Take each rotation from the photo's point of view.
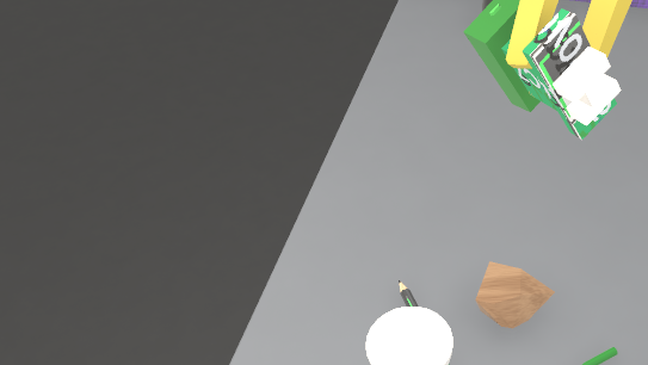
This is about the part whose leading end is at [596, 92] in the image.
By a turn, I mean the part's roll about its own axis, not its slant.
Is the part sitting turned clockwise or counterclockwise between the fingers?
clockwise
